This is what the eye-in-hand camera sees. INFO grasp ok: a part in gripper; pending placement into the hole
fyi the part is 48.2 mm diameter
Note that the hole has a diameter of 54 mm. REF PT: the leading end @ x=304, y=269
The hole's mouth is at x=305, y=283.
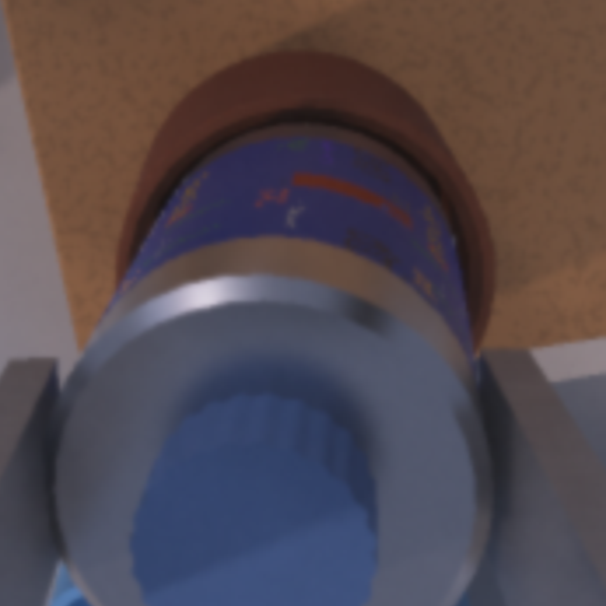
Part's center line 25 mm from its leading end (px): x=295, y=321
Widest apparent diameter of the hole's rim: 332 px
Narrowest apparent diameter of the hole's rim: 313 px
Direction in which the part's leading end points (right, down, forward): [0.09, -0.29, 0.95]
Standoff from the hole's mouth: 2.6 mm
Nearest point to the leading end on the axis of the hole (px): x=305, y=288
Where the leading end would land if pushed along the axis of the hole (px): x=304, y=264
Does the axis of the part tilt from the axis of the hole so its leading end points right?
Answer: Yes
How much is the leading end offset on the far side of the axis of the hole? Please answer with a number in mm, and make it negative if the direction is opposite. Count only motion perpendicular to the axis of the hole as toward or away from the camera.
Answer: -3.2
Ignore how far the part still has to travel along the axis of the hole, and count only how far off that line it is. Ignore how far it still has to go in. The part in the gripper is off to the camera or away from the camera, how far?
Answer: To the camera, 3.2 mm.
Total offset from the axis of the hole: 3.2 mm
